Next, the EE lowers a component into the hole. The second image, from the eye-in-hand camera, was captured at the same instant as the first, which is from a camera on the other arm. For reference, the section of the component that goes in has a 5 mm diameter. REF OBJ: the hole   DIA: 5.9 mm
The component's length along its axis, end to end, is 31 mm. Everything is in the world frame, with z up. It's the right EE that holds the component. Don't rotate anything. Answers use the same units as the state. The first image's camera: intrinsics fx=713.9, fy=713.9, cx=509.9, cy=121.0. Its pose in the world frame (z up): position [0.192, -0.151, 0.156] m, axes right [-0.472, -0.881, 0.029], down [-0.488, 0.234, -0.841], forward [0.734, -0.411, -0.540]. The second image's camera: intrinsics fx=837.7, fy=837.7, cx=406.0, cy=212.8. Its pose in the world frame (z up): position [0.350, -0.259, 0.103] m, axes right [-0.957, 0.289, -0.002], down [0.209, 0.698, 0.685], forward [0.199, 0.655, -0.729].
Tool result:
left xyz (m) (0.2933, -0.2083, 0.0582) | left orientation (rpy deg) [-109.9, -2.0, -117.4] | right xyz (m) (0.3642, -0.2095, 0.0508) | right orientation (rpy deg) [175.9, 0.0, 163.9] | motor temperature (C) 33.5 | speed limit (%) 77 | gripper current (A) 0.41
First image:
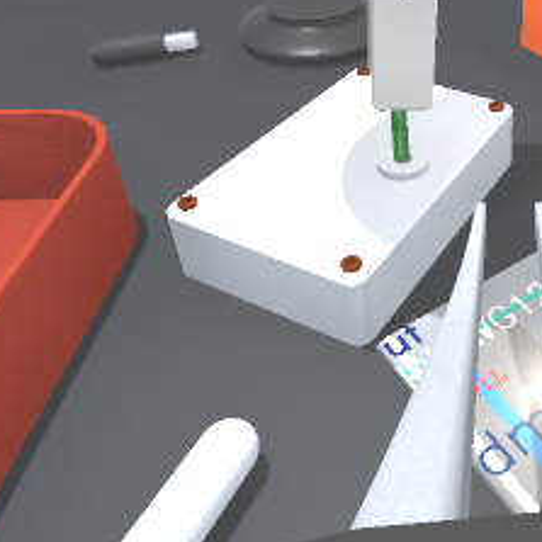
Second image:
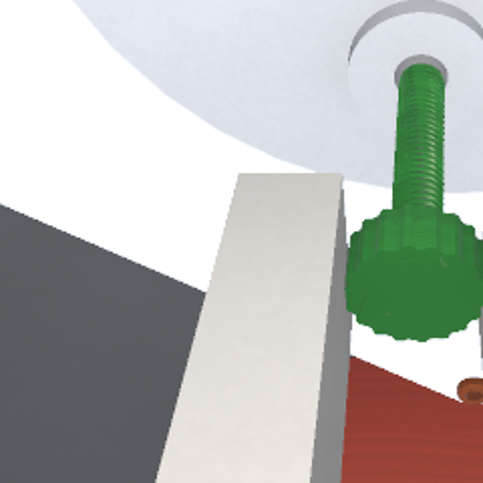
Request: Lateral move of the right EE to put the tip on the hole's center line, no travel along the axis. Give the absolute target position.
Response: (0.3642, -0.2098, 0.0508)
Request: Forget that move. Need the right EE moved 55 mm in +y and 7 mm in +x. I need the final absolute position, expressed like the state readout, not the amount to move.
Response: (0.3712, -0.1545, 0.0508)
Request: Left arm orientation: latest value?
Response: [-109.9, -2.0, -117.4]
